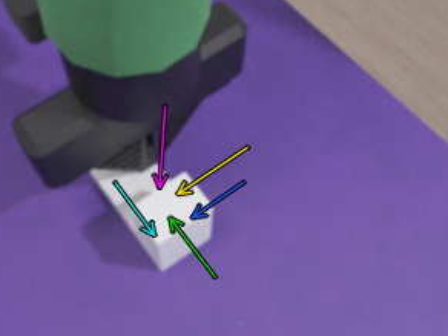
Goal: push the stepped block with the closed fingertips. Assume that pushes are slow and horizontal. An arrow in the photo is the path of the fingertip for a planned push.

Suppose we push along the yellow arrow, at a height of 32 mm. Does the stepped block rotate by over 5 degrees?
No
